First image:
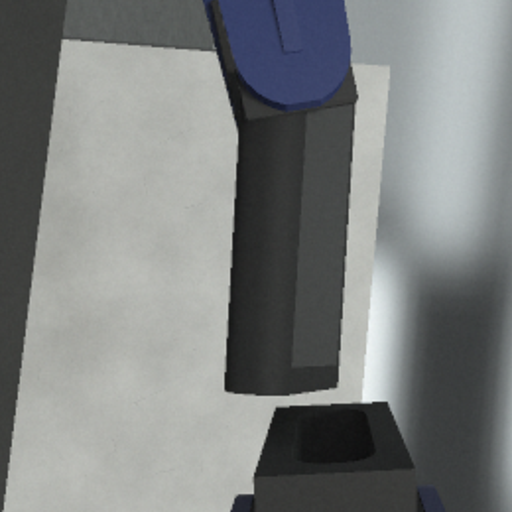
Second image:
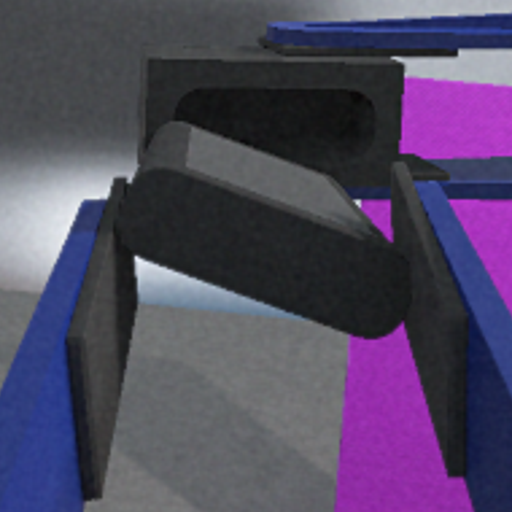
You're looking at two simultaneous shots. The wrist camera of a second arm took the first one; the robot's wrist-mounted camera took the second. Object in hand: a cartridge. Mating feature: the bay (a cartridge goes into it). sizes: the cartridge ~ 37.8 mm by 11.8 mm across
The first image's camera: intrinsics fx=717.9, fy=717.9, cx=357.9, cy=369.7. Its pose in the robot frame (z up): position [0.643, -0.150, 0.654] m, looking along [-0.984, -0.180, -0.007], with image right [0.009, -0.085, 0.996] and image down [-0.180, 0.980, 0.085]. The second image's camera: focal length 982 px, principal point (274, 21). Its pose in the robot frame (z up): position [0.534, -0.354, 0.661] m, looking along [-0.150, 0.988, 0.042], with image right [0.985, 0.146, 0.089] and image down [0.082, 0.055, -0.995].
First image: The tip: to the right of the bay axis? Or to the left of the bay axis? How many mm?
Left, 8.5 mm
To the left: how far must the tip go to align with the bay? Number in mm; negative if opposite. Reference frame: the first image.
-8.5
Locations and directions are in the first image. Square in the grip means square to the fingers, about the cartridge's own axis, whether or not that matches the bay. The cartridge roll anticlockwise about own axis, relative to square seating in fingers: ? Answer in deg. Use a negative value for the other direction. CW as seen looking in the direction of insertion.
-24
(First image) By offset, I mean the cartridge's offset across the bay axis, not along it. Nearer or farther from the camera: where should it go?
nearer
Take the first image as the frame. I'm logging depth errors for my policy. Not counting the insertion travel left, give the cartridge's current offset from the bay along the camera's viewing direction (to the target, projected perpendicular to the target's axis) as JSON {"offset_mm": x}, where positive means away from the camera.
{"offset_mm": 7.2}
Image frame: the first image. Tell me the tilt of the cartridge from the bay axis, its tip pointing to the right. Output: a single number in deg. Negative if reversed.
-6
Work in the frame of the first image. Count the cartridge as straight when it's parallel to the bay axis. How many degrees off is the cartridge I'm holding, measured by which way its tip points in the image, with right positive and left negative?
-6°
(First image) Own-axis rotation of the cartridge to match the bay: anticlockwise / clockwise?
Anticlockwise
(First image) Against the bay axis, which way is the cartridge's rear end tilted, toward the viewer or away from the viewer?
Away
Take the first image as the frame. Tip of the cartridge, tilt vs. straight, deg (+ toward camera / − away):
7°
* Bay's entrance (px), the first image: (332, 432)
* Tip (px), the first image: (286, 389)
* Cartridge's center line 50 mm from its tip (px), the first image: (301, 132)
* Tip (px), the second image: (245, 178)
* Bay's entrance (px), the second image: (276, 124)
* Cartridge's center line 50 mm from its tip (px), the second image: (260, 231)
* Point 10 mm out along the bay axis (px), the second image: (286, 135)
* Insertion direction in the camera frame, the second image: [-0.19, -0.10, 0.98]
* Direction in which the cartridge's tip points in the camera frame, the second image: [-0.07, 0.01, 1.00]
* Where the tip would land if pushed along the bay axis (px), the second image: (239, 168)
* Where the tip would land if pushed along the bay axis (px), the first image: (288, 425)
